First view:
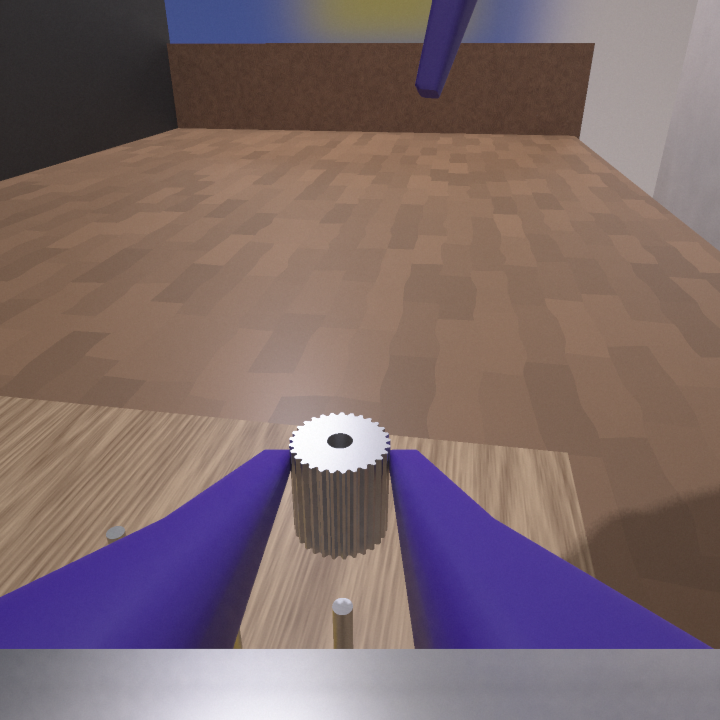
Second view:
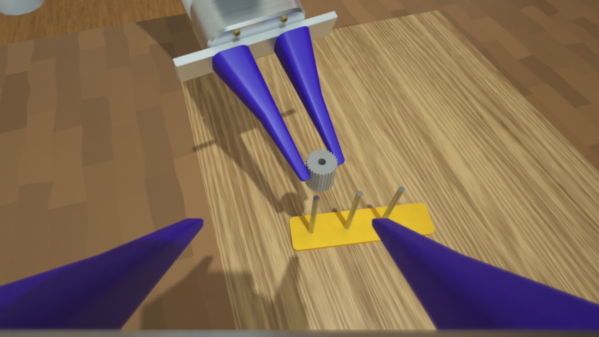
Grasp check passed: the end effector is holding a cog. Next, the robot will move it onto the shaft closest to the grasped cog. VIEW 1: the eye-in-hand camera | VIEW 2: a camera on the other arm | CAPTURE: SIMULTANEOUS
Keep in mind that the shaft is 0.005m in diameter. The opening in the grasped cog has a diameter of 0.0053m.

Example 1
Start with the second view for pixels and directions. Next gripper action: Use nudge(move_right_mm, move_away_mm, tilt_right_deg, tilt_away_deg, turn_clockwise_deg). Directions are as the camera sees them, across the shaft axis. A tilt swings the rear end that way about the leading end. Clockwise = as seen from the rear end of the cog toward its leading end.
nudge(0.1, 0.0, 0, 0, 0)
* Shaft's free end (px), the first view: (342, 606)
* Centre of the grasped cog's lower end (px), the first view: (341, 523)
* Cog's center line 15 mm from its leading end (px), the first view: (340, 470)
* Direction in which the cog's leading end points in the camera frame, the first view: [0.00, 0.88, 0.48]
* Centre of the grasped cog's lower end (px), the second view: (319, 180)
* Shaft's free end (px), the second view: (316, 198)
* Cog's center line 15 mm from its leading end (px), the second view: (320, 168)
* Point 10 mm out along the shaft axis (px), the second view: (317, 191)
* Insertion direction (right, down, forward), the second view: [-0.03, 0.55, 0.83]
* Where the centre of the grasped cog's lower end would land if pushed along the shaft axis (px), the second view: (316, 198)
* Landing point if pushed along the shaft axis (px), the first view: (342, 606)
